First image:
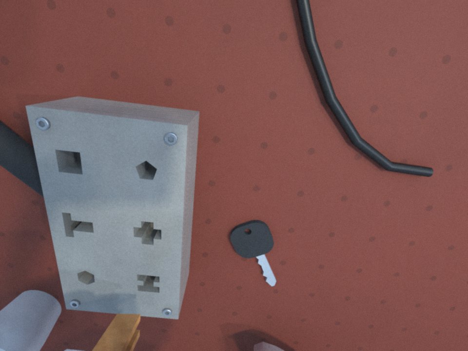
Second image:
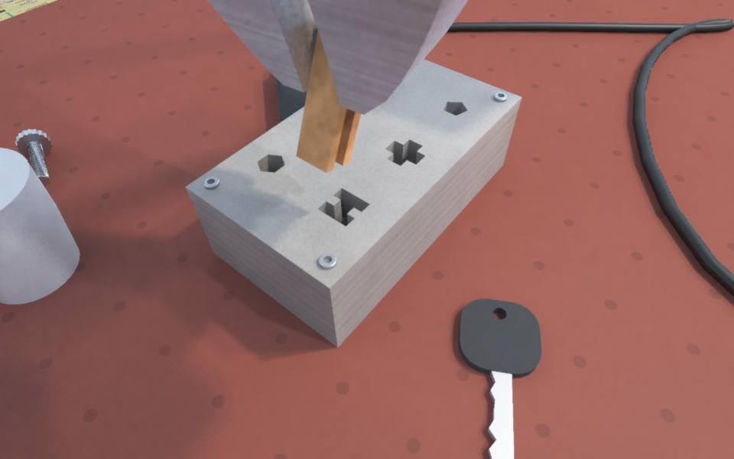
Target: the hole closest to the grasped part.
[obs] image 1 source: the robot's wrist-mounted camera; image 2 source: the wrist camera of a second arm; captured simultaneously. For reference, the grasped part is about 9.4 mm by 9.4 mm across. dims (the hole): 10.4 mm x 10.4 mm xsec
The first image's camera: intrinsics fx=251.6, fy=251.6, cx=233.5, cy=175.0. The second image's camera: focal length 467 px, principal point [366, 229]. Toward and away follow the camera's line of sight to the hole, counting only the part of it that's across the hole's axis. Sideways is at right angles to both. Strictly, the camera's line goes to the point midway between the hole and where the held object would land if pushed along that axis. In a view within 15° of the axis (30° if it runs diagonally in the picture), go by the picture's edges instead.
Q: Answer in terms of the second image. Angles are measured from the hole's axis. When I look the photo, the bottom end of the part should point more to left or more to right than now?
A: right
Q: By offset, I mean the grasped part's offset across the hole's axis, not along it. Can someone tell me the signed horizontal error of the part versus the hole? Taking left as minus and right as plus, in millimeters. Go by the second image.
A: -4.3 mm
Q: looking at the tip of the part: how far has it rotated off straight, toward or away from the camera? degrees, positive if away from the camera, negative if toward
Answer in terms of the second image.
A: -14.1°
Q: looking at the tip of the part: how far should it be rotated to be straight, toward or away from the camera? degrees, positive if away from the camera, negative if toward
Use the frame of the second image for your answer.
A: +14.1°
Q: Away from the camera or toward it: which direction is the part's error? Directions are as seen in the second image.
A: Toward the camera.
